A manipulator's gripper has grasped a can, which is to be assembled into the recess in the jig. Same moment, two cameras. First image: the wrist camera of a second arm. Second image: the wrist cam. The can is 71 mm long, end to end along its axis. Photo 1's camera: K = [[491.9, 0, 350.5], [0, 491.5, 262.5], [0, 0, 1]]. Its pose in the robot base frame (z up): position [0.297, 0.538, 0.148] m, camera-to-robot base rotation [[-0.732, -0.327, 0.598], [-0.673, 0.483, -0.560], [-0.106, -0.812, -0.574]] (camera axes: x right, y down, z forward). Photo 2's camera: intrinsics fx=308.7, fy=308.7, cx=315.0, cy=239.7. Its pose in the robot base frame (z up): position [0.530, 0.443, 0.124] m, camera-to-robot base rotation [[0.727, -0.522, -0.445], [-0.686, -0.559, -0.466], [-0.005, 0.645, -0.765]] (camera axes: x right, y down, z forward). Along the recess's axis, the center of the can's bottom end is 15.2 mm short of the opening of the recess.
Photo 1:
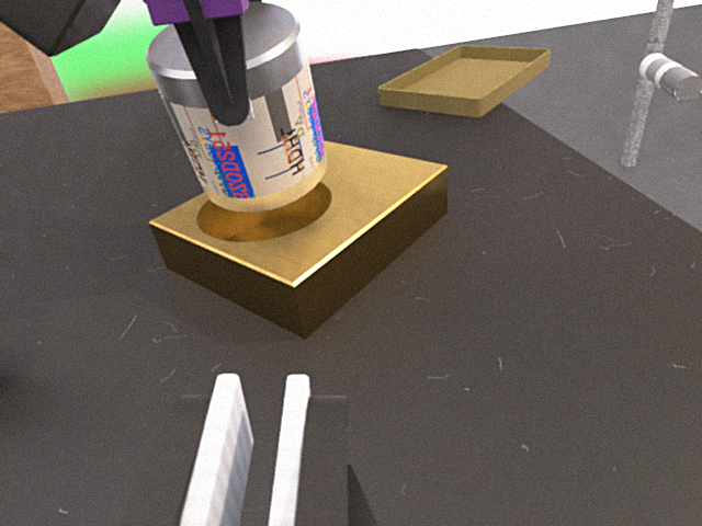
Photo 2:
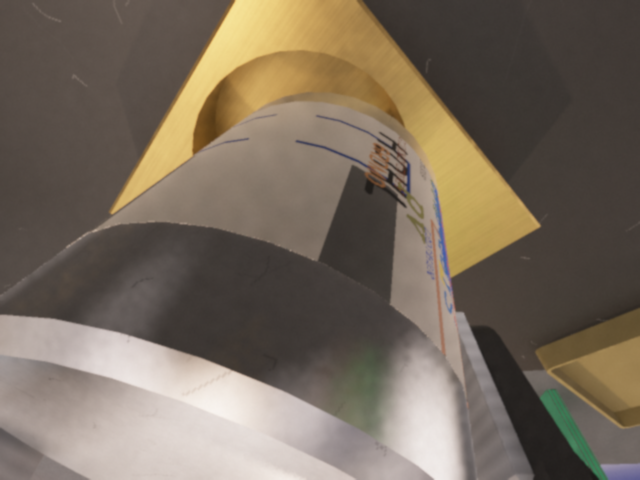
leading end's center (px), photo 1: [265, 171]
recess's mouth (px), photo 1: [264, 204]
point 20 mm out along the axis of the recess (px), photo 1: [256, 169]
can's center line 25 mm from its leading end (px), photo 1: [252, 130]
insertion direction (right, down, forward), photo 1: [0.11, 0.81, 0.57]
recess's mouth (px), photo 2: [301, 172]
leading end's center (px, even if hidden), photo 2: [323, 206]
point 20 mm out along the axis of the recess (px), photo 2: [298, 206]
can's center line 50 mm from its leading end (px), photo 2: [262, 350]
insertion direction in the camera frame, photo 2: [0.01, -0.64, 0.76]
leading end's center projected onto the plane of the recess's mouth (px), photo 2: [322, 181]
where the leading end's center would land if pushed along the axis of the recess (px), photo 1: [271, 197]

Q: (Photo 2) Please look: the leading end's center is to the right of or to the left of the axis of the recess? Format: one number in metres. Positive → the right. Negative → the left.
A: +0.0073

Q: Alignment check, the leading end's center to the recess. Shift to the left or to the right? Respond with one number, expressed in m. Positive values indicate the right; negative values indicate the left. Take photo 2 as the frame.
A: -0.0073

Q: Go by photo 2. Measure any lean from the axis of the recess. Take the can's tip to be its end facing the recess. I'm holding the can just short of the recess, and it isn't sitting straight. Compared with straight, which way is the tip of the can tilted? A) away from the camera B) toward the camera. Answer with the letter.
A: A

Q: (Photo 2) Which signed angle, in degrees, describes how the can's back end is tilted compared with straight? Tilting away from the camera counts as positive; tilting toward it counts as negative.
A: -2°

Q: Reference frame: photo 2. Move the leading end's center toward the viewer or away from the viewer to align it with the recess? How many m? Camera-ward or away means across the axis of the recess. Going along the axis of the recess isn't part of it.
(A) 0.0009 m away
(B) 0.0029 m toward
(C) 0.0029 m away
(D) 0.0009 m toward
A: B

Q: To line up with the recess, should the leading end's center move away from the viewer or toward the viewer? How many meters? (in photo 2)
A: toward, 0.0029 m

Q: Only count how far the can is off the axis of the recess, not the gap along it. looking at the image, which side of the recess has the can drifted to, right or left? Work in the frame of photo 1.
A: right

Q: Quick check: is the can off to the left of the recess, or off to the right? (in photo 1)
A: It's off to the right.
